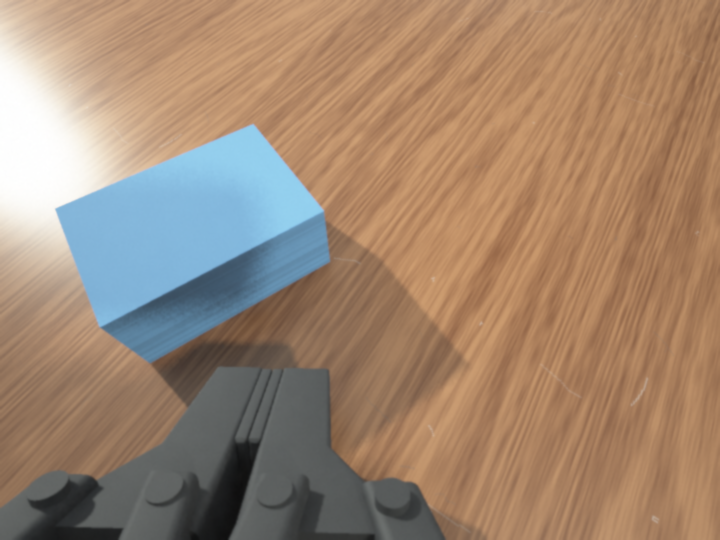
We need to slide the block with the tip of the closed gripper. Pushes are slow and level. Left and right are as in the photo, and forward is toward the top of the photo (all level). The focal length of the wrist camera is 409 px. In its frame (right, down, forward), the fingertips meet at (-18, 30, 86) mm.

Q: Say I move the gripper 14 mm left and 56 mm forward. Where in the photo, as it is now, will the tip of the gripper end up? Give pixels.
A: (246, 205)

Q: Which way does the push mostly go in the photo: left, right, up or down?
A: up

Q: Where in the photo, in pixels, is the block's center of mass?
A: (204, 237)

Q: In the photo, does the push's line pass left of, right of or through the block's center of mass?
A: Right of it

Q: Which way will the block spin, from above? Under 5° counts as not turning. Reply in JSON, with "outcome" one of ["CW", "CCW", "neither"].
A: {"outcome": "CCW"}
